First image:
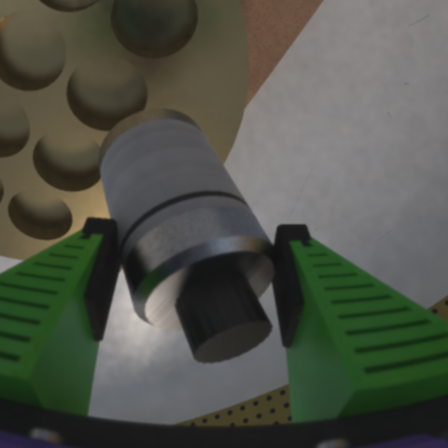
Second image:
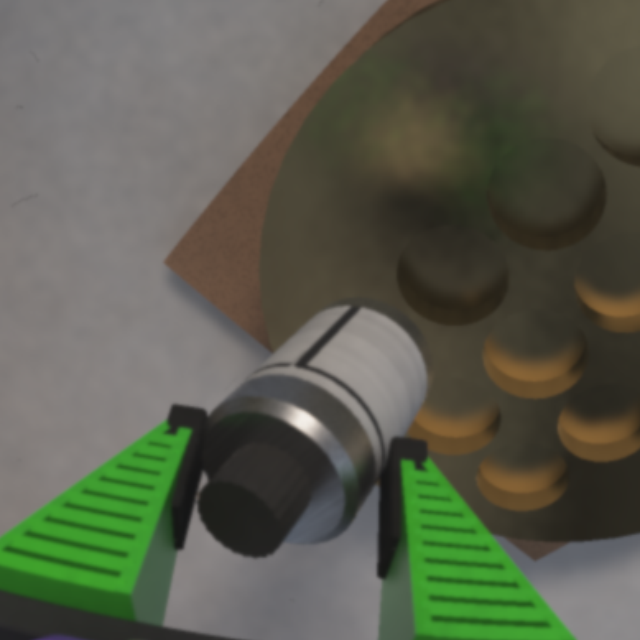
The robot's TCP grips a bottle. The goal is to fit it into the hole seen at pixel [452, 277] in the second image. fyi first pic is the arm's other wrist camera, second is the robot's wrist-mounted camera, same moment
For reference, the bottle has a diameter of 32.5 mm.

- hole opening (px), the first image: (106, 95)
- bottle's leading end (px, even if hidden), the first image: (151, 152)
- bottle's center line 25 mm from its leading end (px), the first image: (174, 210)
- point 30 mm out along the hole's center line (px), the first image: (100, 130)
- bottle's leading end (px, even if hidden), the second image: (369, 358)
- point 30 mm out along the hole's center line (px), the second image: (445, 331)
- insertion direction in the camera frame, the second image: [0.19, -0.51, 0.84]
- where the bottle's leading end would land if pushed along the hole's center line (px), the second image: (396, 268)
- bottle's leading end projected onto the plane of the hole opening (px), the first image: (147, 90)

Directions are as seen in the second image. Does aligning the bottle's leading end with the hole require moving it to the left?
no

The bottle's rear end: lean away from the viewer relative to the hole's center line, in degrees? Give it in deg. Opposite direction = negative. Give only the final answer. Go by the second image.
-6

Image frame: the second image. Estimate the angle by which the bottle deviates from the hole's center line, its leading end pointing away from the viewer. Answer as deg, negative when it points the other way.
6
